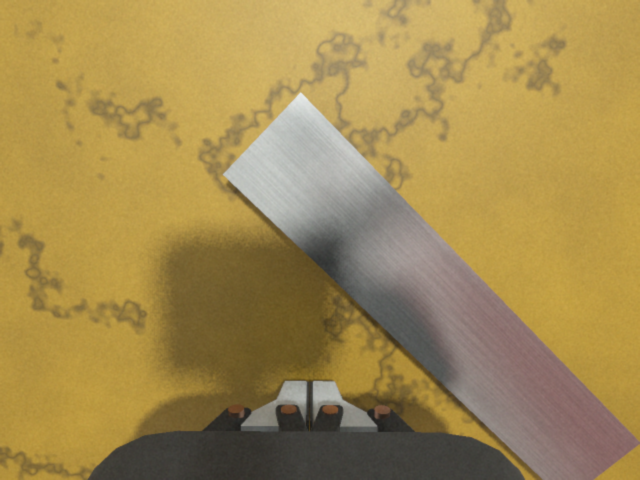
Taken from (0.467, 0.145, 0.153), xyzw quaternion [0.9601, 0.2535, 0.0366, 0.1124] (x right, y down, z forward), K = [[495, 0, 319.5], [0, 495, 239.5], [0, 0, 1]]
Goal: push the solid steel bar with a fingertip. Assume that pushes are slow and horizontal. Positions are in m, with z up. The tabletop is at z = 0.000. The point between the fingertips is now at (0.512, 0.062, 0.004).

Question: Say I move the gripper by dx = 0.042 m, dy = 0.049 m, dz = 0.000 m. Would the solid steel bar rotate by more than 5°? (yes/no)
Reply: yes

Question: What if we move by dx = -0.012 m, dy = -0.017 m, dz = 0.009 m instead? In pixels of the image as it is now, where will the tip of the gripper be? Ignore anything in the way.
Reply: (250, 448)

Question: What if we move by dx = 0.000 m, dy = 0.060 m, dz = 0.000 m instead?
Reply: (403, 259)

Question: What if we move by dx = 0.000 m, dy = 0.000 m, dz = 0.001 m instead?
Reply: (309, 411)

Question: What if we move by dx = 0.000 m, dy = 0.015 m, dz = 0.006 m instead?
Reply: (331, 383)
